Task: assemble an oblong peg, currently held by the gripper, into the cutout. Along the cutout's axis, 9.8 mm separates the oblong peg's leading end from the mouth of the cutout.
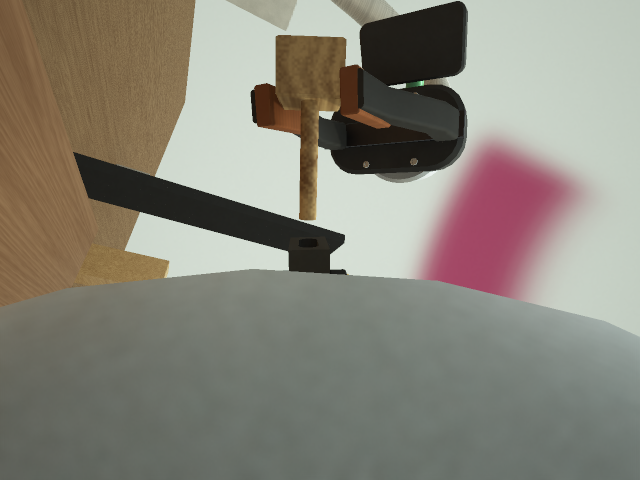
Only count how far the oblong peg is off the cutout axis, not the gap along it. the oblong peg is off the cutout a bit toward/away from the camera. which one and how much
away, 3.3 mm
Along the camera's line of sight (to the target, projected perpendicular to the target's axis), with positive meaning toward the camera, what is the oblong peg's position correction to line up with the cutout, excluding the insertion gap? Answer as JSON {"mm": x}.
{"mm": 3.3}
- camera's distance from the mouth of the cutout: 12.9 cm
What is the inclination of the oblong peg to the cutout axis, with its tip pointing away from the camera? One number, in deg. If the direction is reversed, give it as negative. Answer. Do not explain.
0
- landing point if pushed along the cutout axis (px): [308, 241]
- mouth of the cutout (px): [308, 242]
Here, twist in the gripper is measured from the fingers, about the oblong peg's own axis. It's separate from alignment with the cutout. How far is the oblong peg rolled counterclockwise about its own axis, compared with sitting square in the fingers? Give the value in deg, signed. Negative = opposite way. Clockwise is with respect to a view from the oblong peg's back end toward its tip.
28
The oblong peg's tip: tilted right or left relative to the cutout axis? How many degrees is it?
left, 2 degrees
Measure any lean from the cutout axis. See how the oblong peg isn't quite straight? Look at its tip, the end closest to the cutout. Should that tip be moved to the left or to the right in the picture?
Right
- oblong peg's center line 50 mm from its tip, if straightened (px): [305, 86]
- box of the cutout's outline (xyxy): [298, 238, 318, 247]
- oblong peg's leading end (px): [307, 217]
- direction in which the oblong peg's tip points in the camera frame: [-0.03, 0.98, 0.19]
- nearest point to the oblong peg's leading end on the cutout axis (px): [307, 218]
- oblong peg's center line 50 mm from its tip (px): [310, 86]
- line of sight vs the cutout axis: 78 degrees
